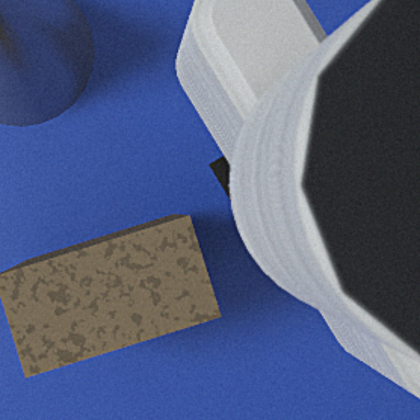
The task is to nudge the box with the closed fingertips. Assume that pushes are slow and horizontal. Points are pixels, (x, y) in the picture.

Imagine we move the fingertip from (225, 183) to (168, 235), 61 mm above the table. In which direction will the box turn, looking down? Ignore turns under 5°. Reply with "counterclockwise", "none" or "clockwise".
none
